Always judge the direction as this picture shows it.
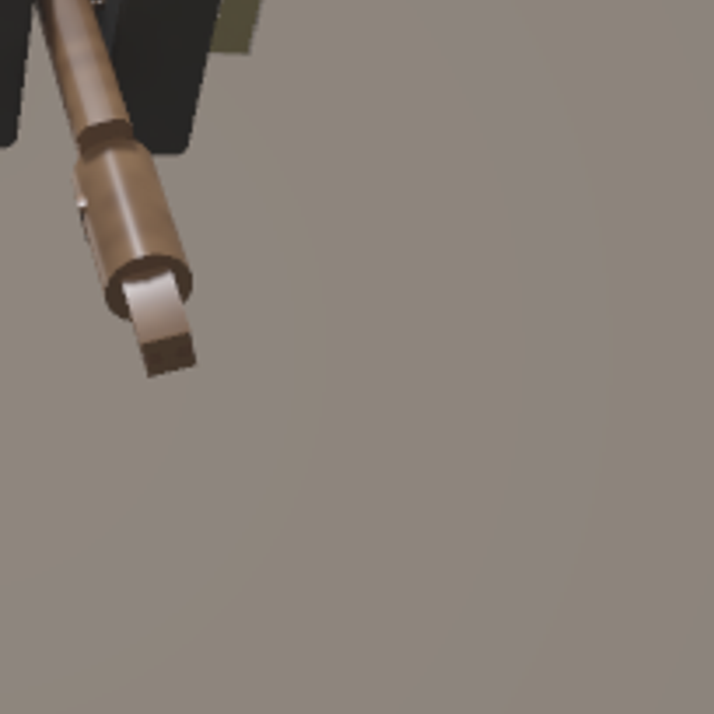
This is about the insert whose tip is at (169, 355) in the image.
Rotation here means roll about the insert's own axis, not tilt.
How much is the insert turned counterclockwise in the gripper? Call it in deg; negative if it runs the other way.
17
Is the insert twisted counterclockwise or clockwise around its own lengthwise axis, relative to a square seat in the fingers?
counterclockwise
